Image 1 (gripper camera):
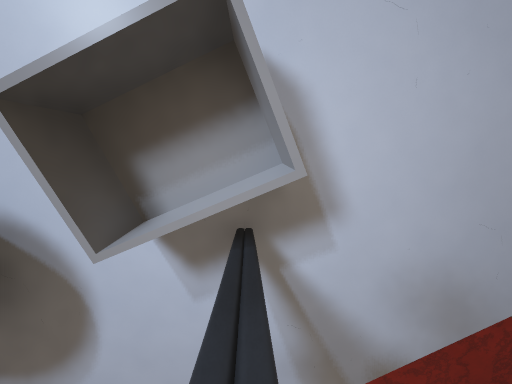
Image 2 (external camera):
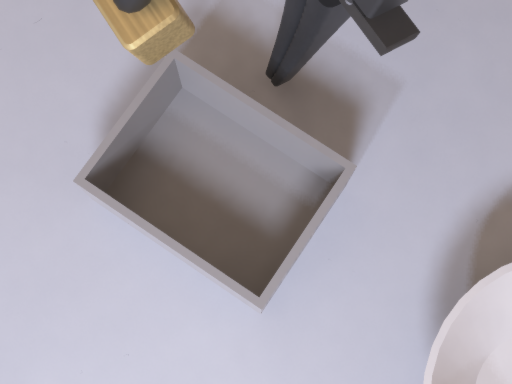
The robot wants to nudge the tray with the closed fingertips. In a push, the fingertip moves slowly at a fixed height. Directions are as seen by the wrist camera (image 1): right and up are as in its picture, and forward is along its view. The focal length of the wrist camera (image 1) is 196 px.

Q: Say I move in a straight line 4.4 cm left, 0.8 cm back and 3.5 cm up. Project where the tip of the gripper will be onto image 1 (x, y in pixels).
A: [173, 180]

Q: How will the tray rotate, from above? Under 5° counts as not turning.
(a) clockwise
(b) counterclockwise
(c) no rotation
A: a
